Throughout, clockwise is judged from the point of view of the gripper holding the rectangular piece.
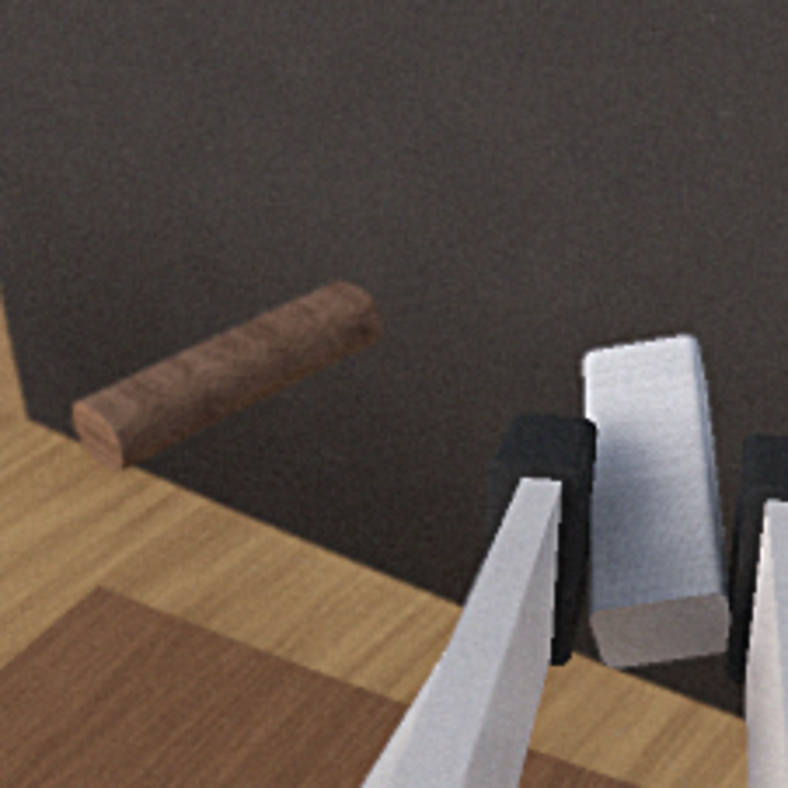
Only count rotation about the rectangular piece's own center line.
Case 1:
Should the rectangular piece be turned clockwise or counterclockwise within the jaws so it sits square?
clockwise
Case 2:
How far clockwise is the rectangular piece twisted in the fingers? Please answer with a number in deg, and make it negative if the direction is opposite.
-13
